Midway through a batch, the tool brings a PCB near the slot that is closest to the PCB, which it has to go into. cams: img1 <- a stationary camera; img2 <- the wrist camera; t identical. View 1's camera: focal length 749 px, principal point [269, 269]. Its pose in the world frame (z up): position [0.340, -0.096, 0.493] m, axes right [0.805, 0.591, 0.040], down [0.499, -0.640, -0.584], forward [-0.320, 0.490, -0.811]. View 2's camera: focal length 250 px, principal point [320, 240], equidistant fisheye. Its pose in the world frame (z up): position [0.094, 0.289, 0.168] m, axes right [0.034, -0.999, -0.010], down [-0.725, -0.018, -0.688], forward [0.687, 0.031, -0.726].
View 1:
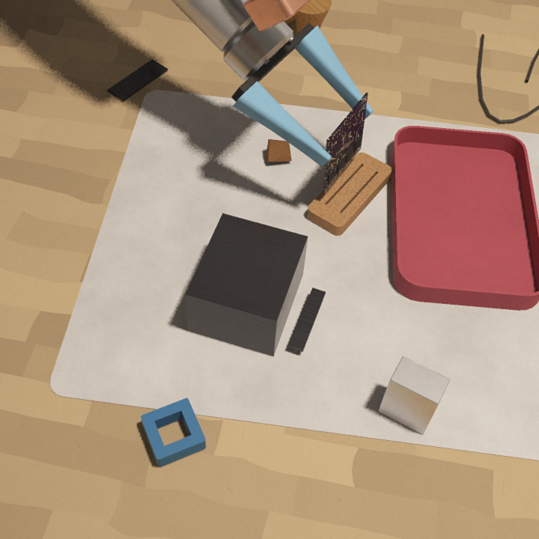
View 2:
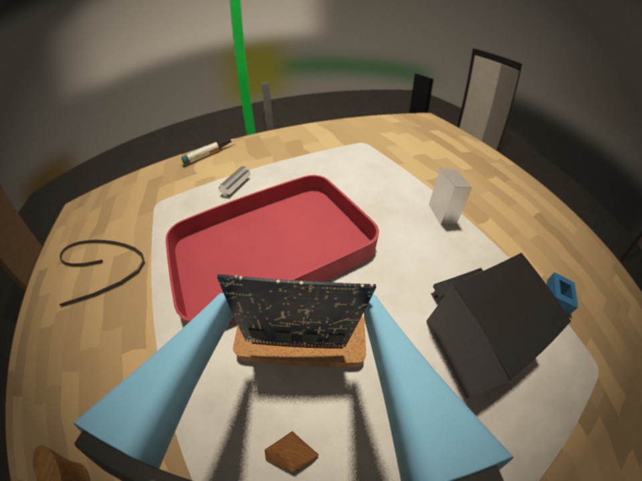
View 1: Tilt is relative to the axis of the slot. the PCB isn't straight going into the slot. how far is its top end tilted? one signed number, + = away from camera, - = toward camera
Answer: -5.2°
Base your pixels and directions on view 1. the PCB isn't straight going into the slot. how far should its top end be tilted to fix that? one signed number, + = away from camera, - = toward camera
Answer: +5.2°
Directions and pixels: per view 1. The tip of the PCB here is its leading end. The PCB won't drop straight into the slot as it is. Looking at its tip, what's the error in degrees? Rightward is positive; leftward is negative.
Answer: +2.5°
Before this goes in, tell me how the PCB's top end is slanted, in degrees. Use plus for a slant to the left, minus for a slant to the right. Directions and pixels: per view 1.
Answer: +2.5°
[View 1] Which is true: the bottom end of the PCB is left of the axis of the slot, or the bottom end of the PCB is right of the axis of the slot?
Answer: Left
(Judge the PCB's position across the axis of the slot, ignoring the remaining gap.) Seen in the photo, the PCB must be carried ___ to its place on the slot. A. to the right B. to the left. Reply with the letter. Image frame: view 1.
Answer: A
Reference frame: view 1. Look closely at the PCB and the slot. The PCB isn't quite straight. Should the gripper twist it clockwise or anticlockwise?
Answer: clockwise
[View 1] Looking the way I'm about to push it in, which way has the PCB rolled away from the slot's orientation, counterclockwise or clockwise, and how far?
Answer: Counterclockwise, 1.9°.
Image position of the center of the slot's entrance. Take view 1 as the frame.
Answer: [344, 183]
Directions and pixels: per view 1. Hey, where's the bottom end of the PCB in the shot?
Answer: [342, 170]
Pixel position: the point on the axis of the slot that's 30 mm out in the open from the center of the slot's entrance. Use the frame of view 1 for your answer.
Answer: [349, 159]
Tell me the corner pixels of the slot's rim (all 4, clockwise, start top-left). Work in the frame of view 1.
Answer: [361, 163], [363, 164], [327, 204], [325, 203]
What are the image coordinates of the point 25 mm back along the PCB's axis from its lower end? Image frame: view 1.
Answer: [344, 151]
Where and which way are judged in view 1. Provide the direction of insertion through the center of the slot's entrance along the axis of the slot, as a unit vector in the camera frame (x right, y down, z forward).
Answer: [-0.04, 0.58, 0.81]
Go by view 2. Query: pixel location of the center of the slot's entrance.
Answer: [296, 345]
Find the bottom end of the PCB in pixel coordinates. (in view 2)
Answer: [295, 344]
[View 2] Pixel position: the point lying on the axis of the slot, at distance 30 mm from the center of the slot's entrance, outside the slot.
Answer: [291, 327]
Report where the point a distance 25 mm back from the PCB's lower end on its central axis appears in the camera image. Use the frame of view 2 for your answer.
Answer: [295, 328]
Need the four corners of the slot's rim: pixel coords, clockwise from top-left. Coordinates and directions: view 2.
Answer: [253, 341], [341, 345], [342, 348], [252, 343]
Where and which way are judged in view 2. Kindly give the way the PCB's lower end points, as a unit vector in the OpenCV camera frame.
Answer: [-0.09, 0.68, 0.73]
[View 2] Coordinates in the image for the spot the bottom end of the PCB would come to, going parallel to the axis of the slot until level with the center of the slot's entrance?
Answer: [297, 351]
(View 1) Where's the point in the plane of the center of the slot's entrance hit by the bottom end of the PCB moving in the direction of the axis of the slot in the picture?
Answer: [340, 182]
